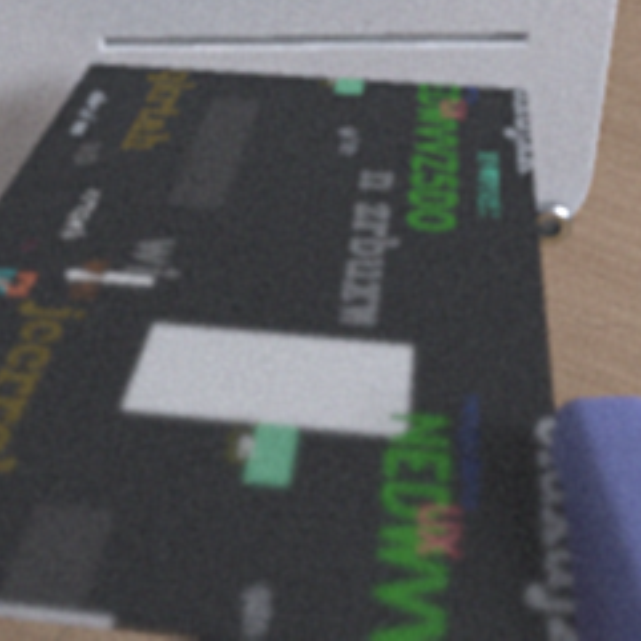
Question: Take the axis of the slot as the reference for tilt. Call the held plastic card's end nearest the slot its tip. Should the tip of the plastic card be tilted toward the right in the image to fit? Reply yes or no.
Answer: no
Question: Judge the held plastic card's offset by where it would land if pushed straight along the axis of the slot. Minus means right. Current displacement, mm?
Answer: 2.0 mm
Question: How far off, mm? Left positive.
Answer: 2.0 mm
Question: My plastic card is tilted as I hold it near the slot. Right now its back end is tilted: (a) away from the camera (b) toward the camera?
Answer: b
